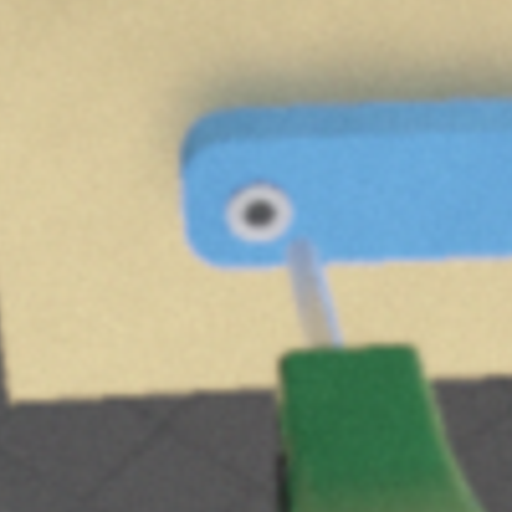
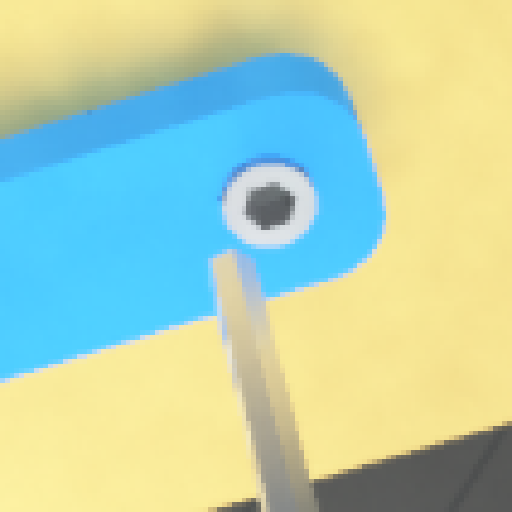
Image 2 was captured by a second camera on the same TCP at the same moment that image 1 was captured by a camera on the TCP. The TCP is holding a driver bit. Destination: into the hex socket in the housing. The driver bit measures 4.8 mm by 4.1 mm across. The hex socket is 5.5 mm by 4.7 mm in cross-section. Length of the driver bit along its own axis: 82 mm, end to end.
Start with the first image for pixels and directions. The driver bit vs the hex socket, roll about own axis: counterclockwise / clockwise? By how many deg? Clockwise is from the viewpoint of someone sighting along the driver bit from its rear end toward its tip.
Counterclockwise, 11 degrees
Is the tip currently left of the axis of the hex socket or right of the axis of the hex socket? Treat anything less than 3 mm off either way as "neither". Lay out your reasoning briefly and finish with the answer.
Tip at (301, 250), hex socket at (259, 214)
Gap along the axis ≈ 10.4 mm
Pushed straight in, it lands at (293, 213)
Its miss has a component of 33.9 px right
Scale that way ≈ 6.85 px/mm
Offset = 33.9 / 6.85 = 4.9 mm
Final answer: Right
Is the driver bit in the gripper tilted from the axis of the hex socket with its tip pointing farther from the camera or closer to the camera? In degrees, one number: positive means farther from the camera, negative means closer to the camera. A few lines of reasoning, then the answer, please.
Tip at (301, 250)
20 mm back along its center line: (316, 311)
If it were straight, that would be at (317, 330)
The difference has a component of 17.7 px closer to the camera
At about 6.36 px/mm, that's 17.7 / 6.36 = 2.8 mm
Its rear end leans asin(2.8 / 20) = 8° that way, so its tip points farther from the camera
Final answer: 8
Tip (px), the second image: (230, 267)
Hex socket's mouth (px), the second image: (269, 206)
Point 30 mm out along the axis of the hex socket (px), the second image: (306, 352)
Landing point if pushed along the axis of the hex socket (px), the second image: (221, 220)
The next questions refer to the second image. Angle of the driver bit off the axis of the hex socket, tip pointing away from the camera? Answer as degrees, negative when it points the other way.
-8
